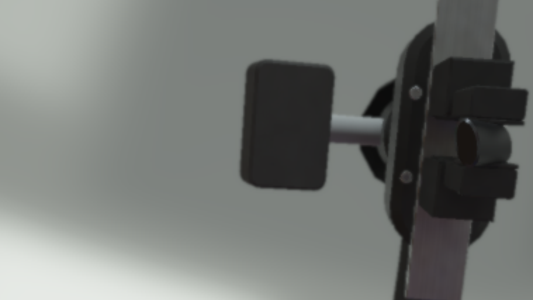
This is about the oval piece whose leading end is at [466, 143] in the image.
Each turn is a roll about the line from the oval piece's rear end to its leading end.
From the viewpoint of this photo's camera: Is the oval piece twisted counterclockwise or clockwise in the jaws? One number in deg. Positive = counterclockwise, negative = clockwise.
16.6
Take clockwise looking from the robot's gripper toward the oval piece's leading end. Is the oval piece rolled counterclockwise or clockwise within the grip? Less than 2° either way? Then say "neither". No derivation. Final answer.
clockwise
